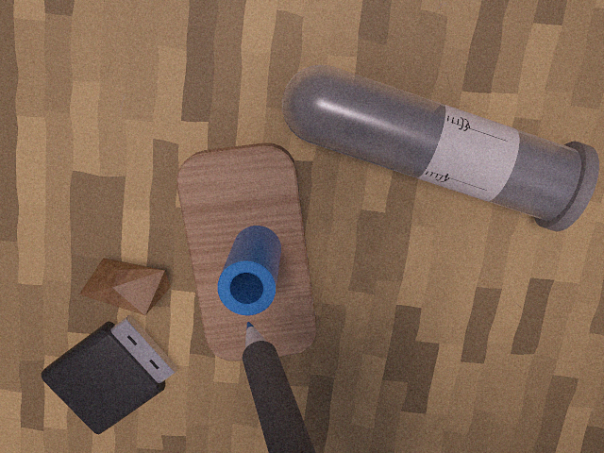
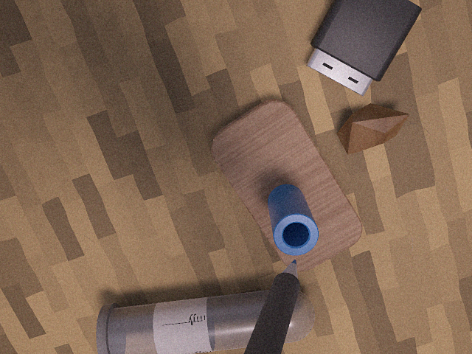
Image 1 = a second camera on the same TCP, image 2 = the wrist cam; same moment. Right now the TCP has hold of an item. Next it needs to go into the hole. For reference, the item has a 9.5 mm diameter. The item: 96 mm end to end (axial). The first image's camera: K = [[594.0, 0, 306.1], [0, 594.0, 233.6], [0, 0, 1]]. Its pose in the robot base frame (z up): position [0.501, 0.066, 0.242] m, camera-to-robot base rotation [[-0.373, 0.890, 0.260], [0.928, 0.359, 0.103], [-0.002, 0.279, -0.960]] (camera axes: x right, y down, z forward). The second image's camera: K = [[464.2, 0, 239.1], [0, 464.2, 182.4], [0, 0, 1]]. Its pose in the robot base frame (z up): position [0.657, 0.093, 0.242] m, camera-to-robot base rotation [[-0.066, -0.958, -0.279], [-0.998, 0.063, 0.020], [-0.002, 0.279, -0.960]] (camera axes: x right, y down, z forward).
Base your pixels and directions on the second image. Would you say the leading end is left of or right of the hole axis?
Left

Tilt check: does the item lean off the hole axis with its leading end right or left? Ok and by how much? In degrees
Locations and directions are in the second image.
Right, 15 degrees
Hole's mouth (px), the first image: [246, 289]
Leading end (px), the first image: [248, 323]
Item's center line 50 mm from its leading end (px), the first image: [285, 433]
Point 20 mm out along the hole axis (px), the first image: [239, 313]
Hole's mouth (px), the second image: [296, 235]
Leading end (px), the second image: [294, 260]
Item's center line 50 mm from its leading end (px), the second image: [267, 340]
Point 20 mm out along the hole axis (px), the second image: [301, 255]
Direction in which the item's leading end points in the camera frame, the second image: [0.27, -0.30, 0.92]
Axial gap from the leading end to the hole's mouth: 25 mm
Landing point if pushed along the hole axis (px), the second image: [288, 235]
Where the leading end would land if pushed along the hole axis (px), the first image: [255, 292]
